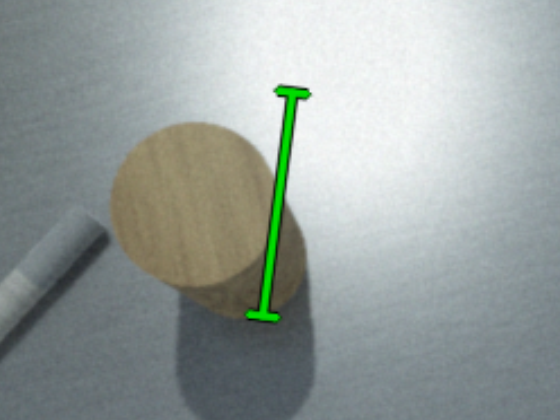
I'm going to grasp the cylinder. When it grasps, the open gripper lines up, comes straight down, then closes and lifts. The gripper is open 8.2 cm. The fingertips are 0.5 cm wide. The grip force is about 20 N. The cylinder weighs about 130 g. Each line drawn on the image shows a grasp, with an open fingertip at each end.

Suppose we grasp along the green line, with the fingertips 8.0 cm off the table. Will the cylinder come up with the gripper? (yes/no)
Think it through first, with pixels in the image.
Open fingertips: [262, 315] and [292, 92]
Way in: clear.
Between the pads: nothing. They close 0.5 cm short of it.
Answer: no
